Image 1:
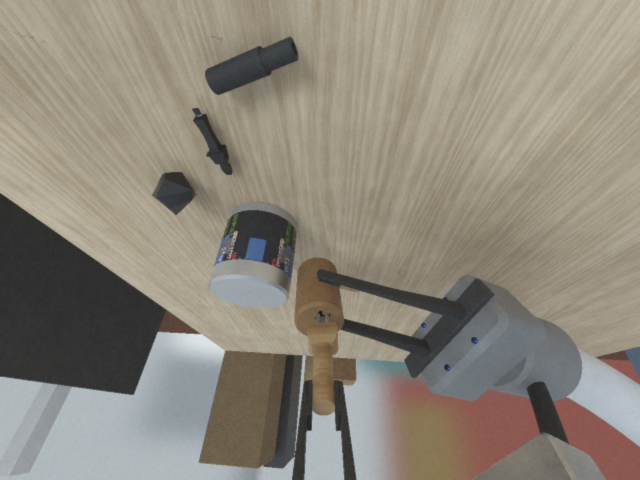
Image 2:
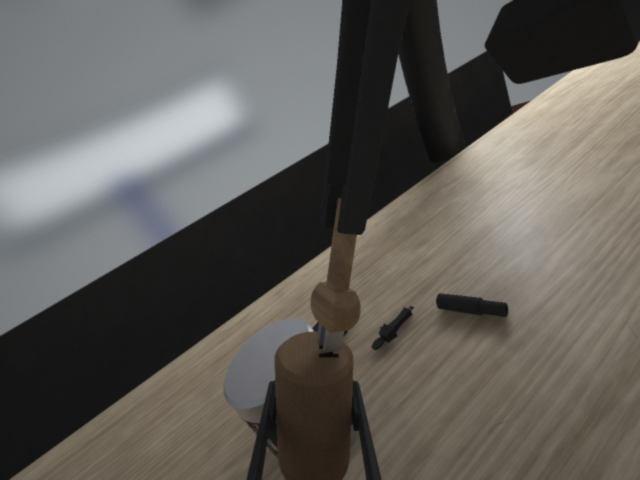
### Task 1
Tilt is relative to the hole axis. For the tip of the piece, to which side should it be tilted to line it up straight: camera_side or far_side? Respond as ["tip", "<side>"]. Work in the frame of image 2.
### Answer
["tip", "far_side"]

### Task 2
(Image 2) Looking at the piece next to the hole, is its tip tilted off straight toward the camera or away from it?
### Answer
Its tip is tilted off toward the camera.

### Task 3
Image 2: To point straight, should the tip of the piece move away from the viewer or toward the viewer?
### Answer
away

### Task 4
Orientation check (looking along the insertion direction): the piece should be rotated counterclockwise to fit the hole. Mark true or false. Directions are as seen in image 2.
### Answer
False

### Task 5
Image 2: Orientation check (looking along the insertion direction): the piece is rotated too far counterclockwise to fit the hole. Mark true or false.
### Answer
True

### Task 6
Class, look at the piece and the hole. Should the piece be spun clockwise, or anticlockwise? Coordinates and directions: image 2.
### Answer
clockwise

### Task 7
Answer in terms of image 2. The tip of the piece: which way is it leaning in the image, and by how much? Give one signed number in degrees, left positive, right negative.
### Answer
7°

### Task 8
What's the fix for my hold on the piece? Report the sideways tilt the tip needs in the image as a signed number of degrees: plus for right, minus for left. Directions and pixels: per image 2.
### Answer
7°

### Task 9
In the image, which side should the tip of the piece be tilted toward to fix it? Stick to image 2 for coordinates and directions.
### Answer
Right
